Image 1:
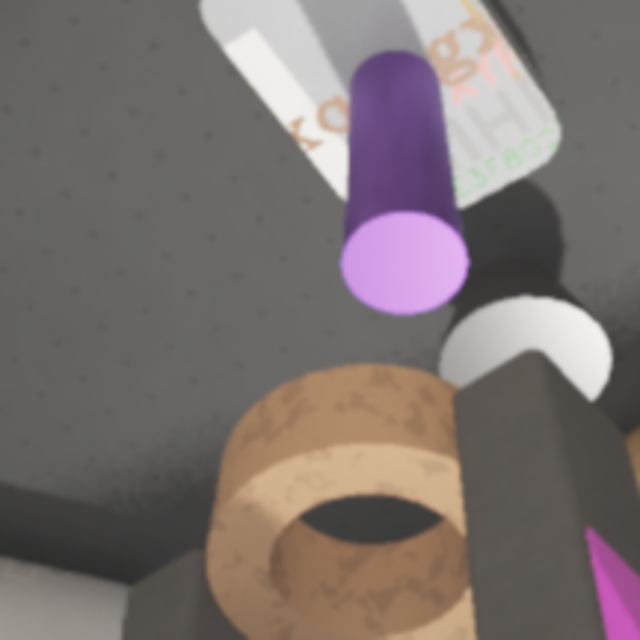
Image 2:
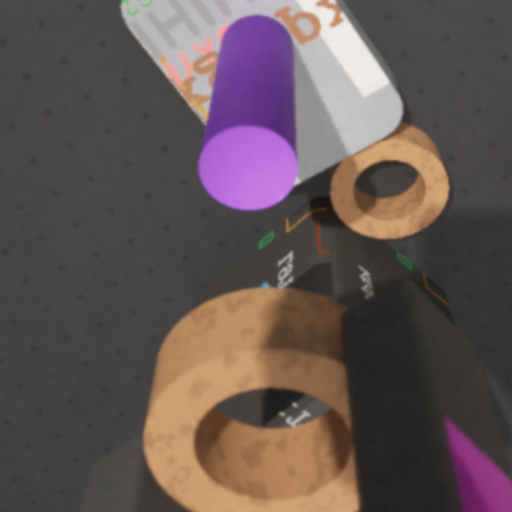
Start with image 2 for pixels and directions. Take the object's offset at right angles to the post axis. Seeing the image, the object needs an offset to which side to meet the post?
The left
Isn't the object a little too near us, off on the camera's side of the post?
No
